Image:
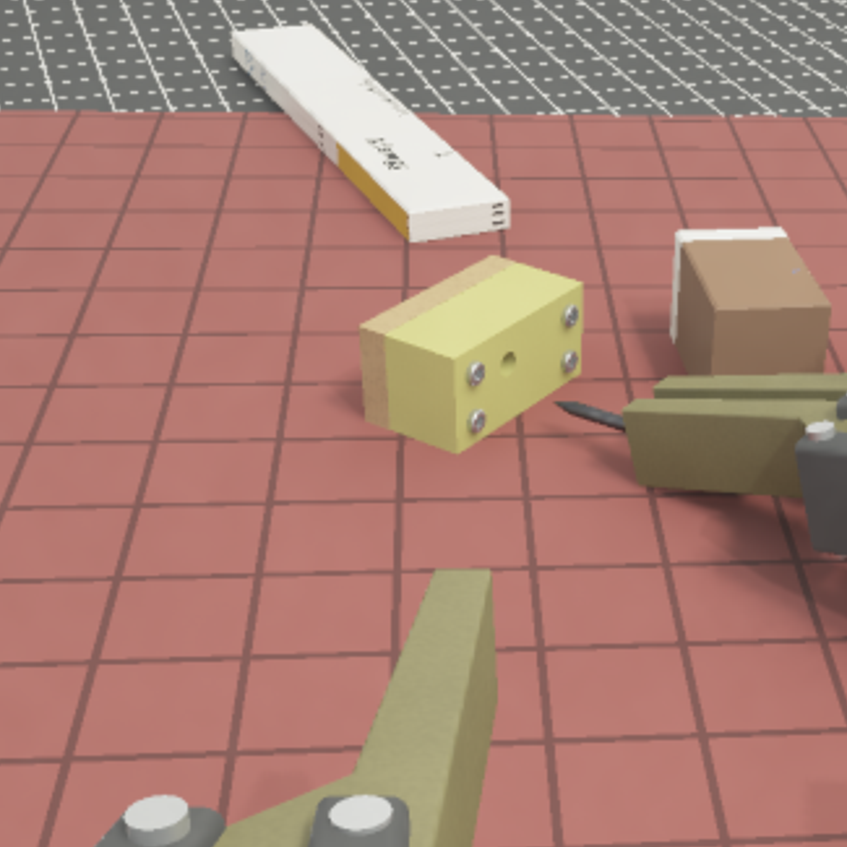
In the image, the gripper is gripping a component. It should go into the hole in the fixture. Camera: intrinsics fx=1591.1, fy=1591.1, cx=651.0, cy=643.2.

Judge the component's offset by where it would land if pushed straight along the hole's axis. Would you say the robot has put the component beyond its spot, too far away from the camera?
Yes
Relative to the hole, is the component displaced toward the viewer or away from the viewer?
Away from the viewer
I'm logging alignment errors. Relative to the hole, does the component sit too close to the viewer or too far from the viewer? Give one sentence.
It sits too far from the viewer.
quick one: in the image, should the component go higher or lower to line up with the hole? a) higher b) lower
a
